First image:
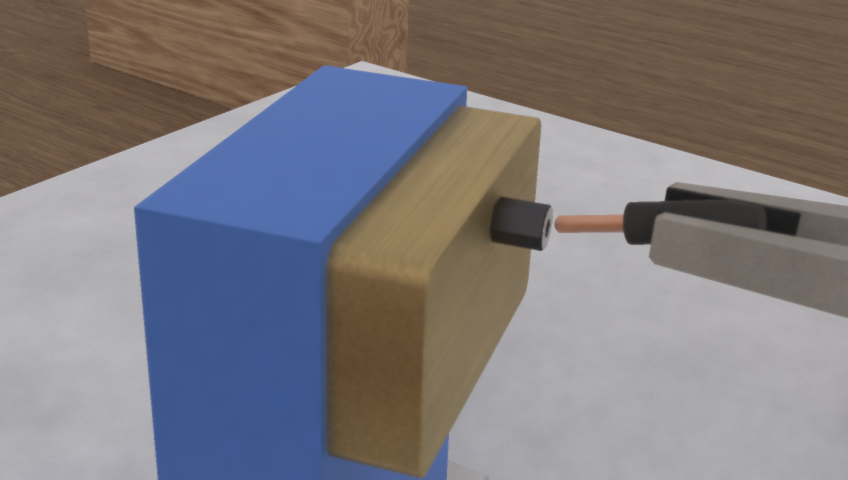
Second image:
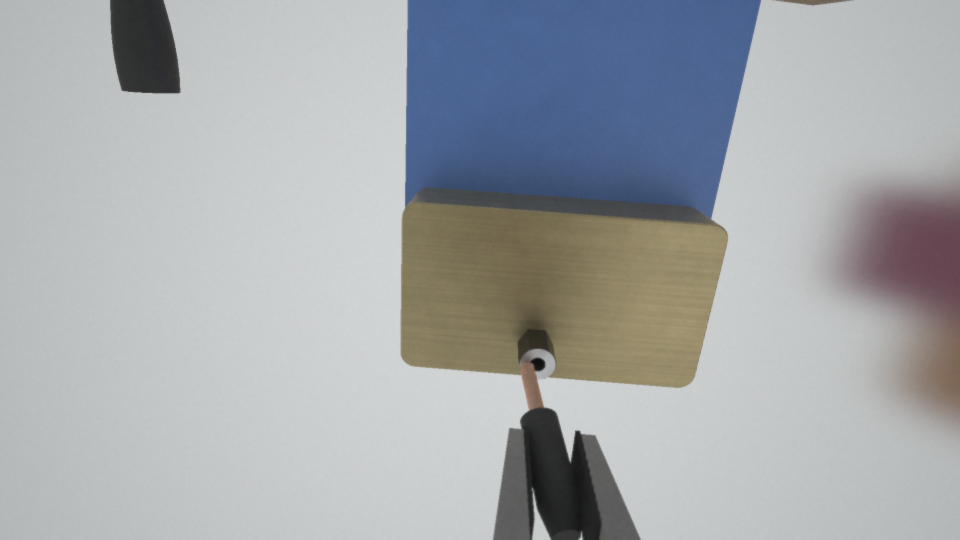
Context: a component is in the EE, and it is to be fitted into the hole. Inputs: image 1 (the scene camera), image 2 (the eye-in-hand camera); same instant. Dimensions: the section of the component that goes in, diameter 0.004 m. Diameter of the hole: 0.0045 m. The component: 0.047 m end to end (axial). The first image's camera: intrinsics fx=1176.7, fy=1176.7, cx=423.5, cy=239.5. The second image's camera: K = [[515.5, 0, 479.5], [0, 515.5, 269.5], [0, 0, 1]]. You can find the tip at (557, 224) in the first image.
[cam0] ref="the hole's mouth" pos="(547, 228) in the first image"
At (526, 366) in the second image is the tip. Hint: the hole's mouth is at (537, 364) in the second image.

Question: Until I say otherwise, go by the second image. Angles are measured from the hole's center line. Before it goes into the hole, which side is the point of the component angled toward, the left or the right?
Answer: It's angled toward the left.
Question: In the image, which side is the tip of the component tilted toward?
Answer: Left
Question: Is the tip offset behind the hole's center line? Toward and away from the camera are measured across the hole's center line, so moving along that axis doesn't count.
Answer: no
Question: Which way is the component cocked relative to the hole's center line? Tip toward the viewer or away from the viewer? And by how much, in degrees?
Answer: toward, 17 degrees
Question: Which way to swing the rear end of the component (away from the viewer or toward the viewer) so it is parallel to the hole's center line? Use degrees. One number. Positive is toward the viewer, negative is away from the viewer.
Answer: 17
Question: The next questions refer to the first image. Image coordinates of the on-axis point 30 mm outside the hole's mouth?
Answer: (679, 252)
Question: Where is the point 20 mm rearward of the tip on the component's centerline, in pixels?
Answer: (639, 223)
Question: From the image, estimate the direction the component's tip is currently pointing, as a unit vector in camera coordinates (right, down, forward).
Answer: [-0.85, 0.00, 0.52]
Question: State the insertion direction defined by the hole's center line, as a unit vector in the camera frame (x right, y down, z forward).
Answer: [-0.94, -0.18, 0.28]
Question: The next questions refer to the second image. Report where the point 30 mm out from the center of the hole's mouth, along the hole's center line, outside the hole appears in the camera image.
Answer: (545, 433)
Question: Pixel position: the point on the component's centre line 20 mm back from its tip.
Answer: (540, 426)
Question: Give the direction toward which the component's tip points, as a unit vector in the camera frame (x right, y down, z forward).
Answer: [-0.10, -0.60, 0.80]
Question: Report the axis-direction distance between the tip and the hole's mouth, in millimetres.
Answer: 1.5 mm
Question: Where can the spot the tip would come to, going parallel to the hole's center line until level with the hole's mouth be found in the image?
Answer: (526, 363)
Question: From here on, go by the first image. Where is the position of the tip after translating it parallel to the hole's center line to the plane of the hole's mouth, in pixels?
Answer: (550, 223)
